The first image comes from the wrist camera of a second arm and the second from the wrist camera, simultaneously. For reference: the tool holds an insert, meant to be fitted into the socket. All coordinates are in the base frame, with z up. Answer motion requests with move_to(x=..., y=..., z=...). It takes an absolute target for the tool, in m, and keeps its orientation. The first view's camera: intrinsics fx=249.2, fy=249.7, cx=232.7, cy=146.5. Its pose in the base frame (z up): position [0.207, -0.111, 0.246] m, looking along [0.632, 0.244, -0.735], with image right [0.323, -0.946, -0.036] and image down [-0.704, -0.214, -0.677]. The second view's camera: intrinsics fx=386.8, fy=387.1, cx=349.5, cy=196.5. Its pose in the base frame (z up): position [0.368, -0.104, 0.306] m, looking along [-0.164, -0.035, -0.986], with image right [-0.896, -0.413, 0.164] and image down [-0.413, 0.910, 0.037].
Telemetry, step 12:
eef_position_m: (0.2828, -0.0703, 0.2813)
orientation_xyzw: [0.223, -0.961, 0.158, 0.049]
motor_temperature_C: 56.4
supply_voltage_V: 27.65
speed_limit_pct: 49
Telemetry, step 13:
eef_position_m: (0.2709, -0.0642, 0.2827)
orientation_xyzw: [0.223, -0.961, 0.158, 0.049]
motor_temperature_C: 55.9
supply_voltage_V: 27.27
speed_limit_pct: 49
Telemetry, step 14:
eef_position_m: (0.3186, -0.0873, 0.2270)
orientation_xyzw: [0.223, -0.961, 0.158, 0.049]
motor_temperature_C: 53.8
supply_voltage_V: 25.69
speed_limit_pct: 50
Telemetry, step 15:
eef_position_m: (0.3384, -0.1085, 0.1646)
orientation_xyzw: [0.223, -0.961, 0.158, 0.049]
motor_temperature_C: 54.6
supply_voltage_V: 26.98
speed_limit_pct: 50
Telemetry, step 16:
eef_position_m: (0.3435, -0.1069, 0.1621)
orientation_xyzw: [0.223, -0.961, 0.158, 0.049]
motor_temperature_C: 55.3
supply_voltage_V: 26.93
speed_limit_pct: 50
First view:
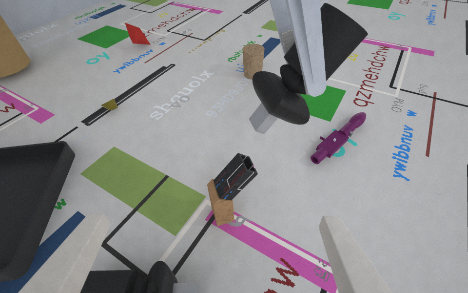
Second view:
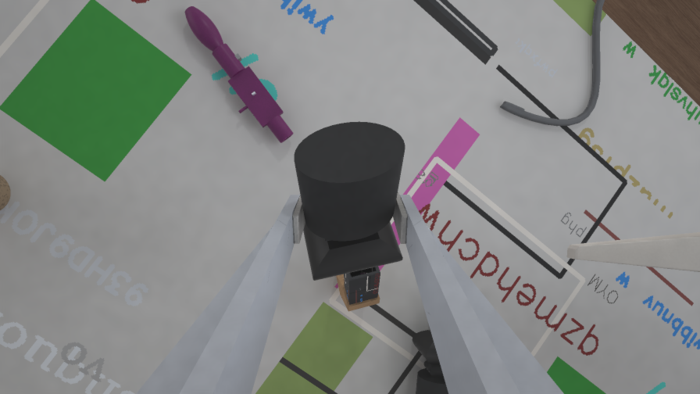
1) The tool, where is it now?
(0.3435, -0.1069, 0.1621)
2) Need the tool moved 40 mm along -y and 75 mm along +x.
move_to(x=0.4185, y=-0.1469, z=0.1621)
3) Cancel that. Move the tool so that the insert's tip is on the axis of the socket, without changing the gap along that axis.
move_to(x=0.3408, y=-0.1178, z=0.1560)
